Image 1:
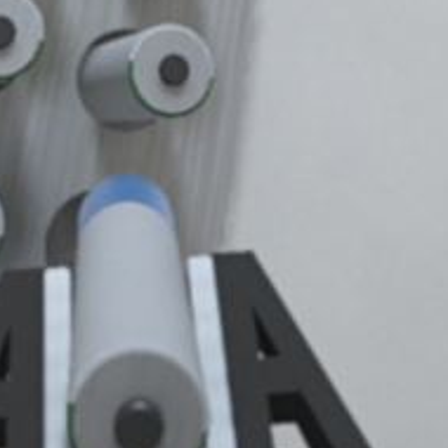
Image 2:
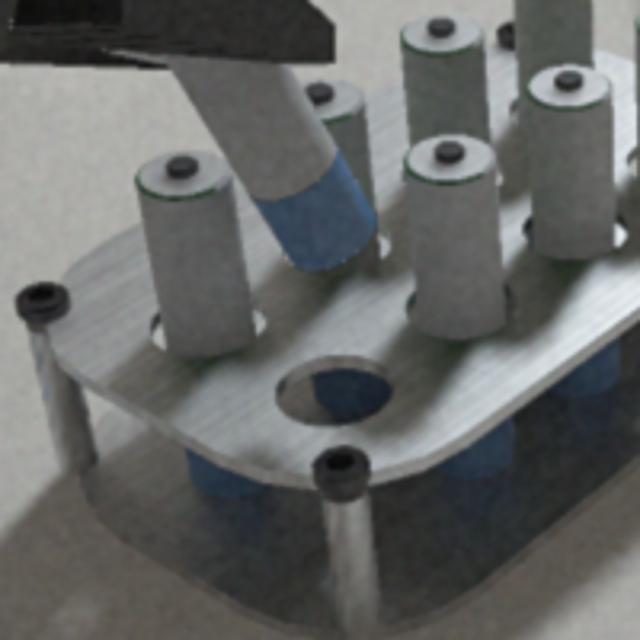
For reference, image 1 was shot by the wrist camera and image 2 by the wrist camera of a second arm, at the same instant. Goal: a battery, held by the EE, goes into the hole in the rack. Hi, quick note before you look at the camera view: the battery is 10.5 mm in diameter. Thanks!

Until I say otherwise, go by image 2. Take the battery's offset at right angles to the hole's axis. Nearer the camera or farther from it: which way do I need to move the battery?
Nearer the camera.

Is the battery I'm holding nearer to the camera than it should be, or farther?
It's farther than it should be.

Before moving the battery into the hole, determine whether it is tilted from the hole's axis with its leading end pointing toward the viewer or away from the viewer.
away

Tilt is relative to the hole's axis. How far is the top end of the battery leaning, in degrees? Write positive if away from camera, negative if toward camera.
-2°

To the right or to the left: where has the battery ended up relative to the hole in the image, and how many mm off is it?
To the right, 1.8 mm

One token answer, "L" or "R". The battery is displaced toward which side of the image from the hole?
R

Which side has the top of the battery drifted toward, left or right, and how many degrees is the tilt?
Left, 19°

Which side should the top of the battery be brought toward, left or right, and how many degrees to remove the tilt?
Right, 19°
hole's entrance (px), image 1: (95, 245)
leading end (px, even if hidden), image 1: (125, 220)
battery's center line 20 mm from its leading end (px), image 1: (130, 290)
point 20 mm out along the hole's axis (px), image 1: (139, 261)
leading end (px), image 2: (333, 239)
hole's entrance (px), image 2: (334, 390)
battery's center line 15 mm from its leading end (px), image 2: (271, 135)
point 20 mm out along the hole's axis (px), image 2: (316, 244)
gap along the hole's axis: 17.9 mm
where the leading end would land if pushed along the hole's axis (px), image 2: (348, 368)
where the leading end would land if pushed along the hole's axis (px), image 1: (88, 211)
